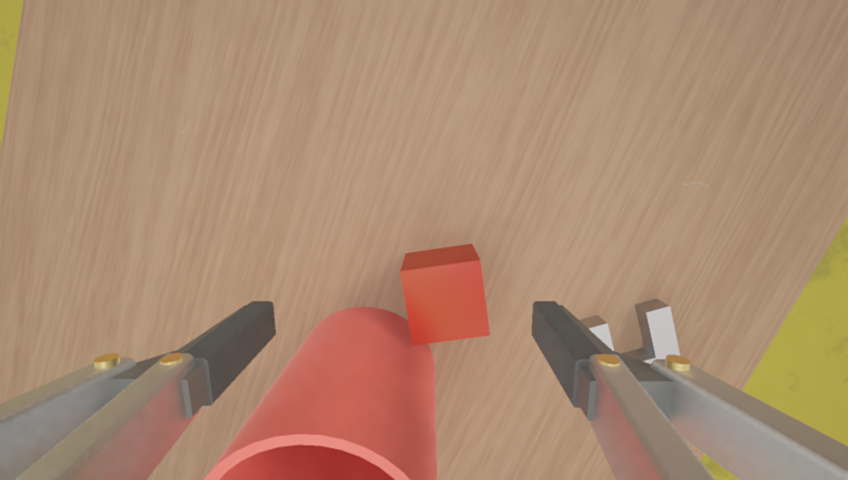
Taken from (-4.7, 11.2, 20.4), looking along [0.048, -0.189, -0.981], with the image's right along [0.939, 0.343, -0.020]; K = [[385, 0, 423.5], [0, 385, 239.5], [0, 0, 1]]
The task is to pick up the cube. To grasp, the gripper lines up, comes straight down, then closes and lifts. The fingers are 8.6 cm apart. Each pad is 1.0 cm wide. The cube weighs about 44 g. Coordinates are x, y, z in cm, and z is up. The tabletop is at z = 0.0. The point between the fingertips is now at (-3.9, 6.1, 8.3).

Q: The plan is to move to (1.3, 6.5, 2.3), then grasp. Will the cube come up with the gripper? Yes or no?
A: No

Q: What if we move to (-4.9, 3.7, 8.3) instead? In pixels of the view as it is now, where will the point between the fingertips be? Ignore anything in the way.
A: (352, 368)

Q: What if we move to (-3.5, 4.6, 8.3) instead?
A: (398, 359)
